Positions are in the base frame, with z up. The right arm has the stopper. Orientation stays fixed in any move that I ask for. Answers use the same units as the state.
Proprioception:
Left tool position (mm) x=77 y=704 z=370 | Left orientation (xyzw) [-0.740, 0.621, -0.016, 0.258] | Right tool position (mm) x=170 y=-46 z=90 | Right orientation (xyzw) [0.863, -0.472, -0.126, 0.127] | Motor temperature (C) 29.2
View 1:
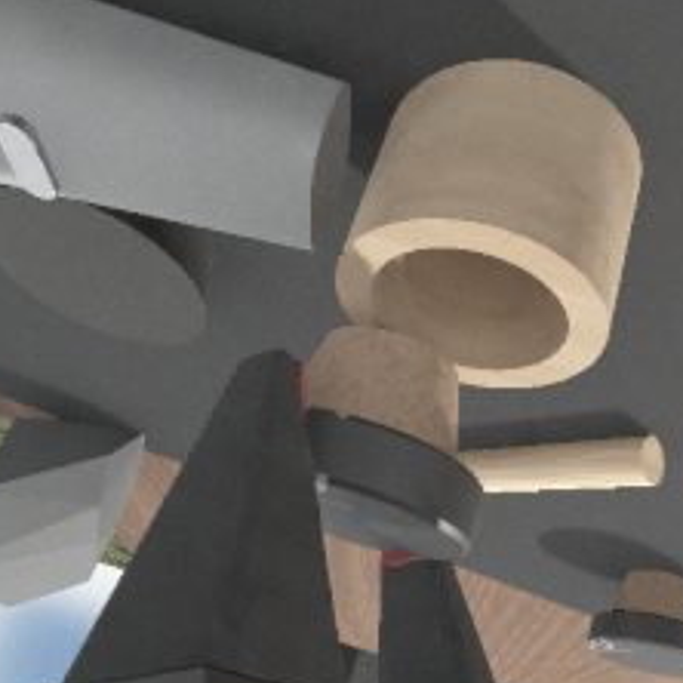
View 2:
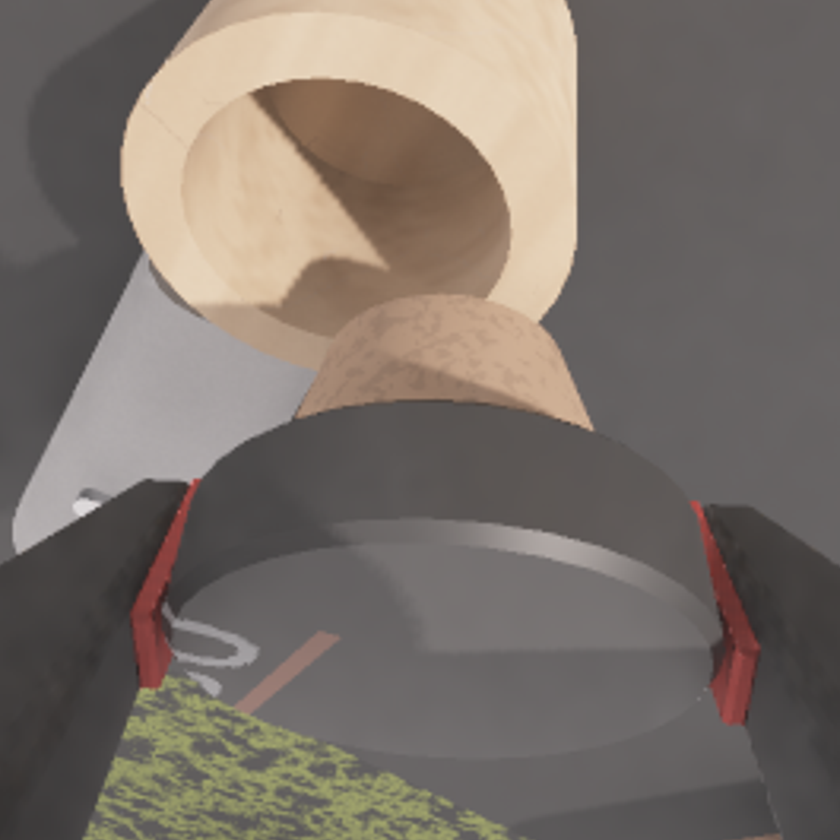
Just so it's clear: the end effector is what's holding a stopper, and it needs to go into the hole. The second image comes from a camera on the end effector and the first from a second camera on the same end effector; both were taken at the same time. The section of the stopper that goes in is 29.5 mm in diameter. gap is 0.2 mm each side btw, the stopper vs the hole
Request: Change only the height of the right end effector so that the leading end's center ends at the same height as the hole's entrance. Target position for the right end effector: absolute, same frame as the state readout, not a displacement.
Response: x=170 y=-46 z=88

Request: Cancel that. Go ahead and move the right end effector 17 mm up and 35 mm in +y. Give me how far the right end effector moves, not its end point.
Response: x=0 y=35 z=17
